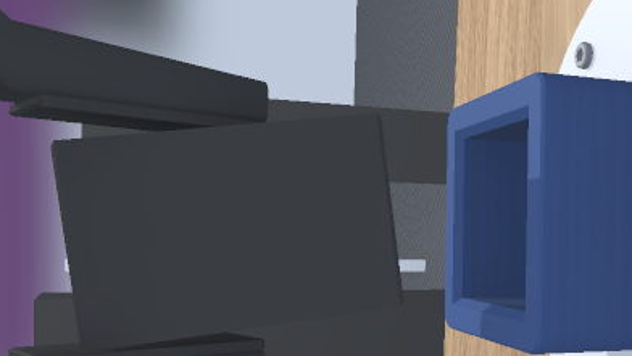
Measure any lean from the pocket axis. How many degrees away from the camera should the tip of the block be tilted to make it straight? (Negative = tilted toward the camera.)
7°

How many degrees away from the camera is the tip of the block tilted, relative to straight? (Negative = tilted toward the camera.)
-7°

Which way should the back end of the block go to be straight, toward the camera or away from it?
Toward the camera, by 7°.

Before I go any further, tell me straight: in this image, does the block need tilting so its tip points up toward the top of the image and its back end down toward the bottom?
No
